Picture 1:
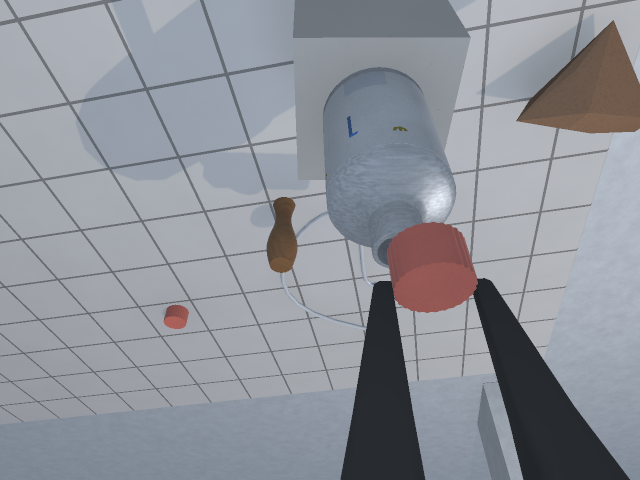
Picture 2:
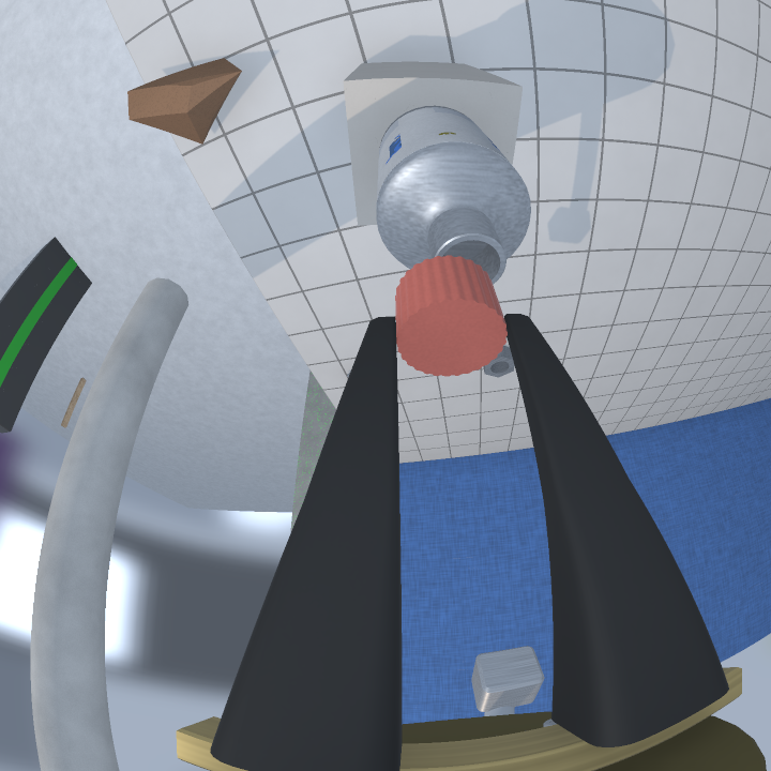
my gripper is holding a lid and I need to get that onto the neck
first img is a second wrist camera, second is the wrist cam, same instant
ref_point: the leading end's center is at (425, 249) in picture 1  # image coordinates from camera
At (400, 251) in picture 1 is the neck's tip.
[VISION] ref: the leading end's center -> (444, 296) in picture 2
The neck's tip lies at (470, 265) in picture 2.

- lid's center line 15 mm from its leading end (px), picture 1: (434, 287)
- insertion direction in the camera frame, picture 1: [-0.02, -0.71, 0.70]
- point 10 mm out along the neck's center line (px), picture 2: (477, 291)
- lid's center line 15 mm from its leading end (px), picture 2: (452, 340)
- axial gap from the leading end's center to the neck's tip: 4.9 mm
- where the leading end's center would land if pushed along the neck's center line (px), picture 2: (442, 284)
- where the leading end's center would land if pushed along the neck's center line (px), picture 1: (423, 238)
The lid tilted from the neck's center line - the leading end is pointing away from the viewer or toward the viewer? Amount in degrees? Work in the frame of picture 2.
away, 2 degrees
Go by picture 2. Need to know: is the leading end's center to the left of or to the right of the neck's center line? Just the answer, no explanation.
left
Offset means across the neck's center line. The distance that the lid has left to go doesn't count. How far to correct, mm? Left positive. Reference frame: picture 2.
-7.9 mm
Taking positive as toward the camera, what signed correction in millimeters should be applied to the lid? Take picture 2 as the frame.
+3.9 mm
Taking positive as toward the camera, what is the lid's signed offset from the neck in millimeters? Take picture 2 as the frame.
-3.9 mm
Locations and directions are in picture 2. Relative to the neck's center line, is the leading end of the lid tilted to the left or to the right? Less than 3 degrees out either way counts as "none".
none
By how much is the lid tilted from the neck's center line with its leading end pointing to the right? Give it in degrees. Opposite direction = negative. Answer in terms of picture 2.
0
